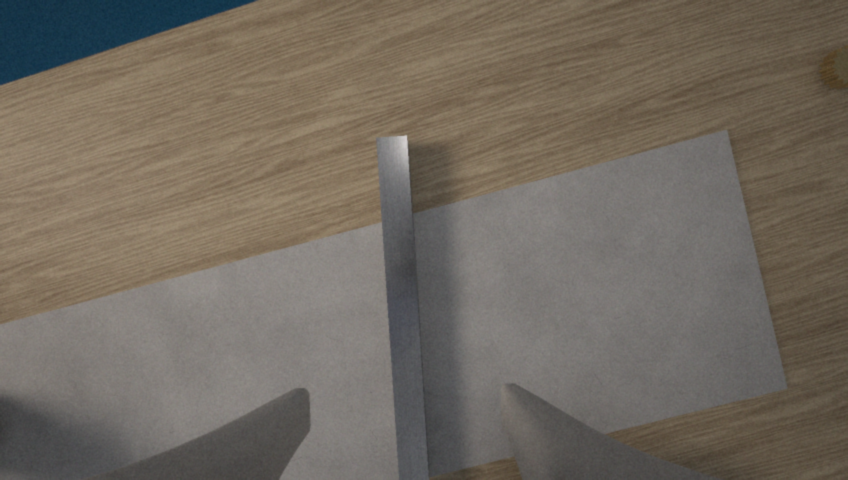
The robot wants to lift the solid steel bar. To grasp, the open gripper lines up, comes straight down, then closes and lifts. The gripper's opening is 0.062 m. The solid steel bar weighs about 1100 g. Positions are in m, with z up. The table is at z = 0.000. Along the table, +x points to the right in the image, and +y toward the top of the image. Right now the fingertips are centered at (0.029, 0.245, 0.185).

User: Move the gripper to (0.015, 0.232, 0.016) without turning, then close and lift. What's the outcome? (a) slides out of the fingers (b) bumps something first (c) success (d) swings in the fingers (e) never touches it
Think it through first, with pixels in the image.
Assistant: Open fingertips: (362, 318) and (442, 316)
Their height above the table: 0.016 m
Way in: clear.
The fingers overlap it by 0.008 m from their tips.
Width at the pads: 0.022 m
Once gripped, the pads press on it head-on.
Weight: about 1100 g
Center of mass: (404, 314), 0.001 m horizontally from the middle of where it's gripped
The pads can hold that.
Answer: c

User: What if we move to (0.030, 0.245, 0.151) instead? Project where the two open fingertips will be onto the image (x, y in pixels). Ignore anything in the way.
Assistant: (338, 368) and (487, 365)

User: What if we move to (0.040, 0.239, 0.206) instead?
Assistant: (326, 468) and (556, 464)

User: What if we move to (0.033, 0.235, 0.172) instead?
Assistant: (332, 419) and (505, 416)

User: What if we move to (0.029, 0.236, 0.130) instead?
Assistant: (347, 370) and (478, 367)

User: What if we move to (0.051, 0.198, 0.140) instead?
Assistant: (392, 462) and (530, 460)

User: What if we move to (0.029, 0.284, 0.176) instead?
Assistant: (317, 284) and (496, 279)

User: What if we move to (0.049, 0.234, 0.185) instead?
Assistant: (371, 442) and (563, 438)

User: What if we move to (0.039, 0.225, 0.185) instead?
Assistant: (341, 470) and (532, 467)
